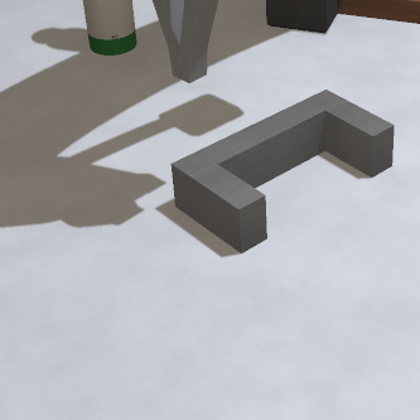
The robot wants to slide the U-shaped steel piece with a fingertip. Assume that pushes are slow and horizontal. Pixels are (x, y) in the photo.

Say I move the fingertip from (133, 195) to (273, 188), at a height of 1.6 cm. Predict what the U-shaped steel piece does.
It slides, and turns counterclockwise by about 20° (seen from above).
